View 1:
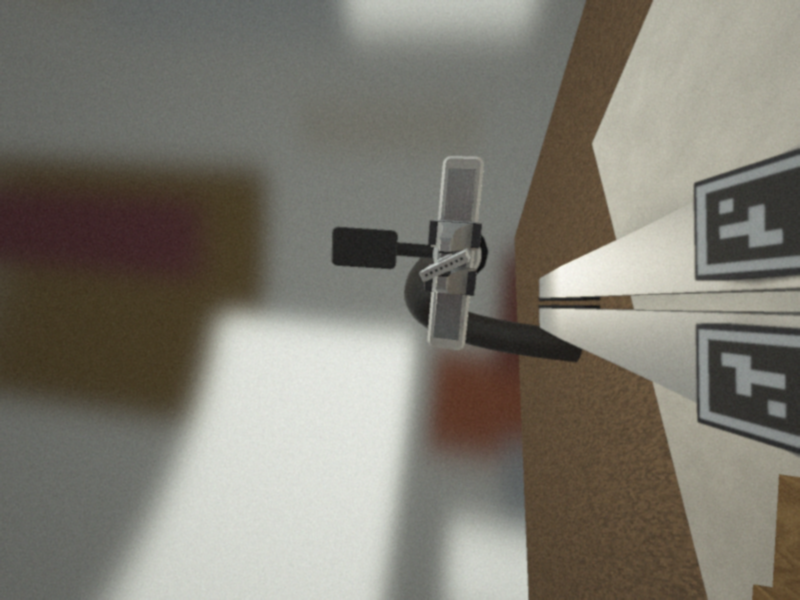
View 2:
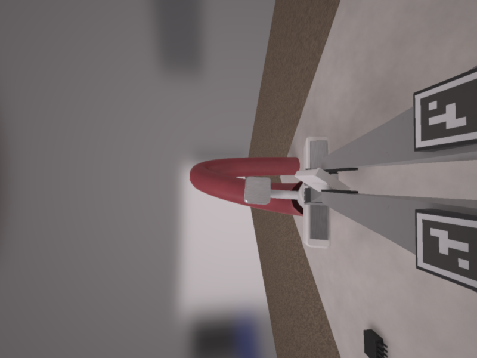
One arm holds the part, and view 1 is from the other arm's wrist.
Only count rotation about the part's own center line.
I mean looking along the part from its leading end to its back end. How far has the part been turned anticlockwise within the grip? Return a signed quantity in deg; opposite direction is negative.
30
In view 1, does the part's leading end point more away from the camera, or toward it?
Toward
